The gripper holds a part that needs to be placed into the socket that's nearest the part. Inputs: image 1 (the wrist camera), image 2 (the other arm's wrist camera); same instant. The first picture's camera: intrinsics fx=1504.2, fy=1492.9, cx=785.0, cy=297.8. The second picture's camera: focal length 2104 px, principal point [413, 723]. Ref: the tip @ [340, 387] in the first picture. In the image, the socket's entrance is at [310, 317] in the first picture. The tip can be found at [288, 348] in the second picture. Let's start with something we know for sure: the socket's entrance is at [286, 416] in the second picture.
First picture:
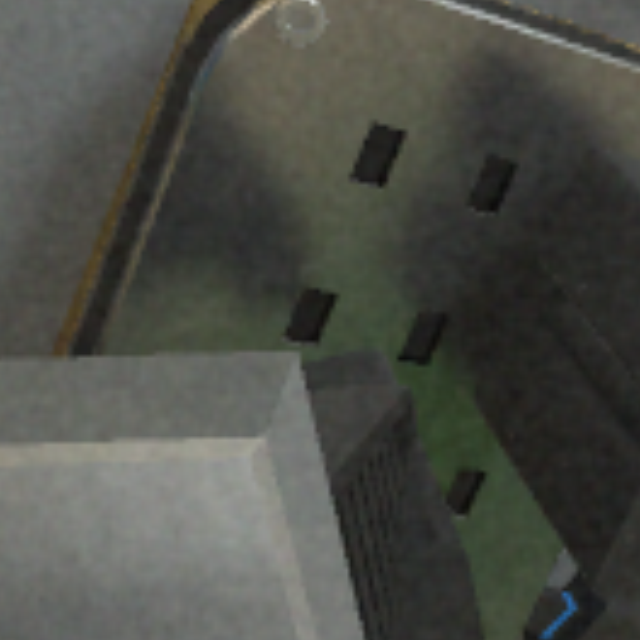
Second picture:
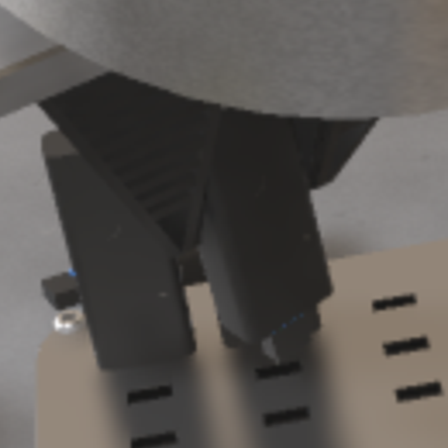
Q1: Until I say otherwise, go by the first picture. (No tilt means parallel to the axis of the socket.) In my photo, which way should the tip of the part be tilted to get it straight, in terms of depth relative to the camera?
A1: Toward the camera
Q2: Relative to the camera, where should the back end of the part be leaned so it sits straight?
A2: Away from the camera
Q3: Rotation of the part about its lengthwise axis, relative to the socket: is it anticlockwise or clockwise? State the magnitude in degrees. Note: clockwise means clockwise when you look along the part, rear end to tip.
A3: 31 degrees anticlockwise
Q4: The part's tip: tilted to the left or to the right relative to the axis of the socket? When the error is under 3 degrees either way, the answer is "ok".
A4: right
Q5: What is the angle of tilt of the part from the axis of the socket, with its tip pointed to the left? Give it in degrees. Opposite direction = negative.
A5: -4
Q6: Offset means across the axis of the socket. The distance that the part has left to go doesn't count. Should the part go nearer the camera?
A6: Yes
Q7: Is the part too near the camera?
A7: No
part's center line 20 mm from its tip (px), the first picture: [376, 498]
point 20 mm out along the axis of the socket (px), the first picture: [371, 433]
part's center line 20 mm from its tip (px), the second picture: [254, 221]
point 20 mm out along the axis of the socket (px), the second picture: [260, 280]
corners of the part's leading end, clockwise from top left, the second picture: [265, 354], [298, 332], [312, 341], [278, 364]
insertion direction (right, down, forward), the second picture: [0.13, 0.75, 0.65]
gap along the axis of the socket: 9 mm
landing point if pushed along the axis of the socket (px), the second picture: [300, 409]
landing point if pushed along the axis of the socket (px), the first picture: [313, 336]
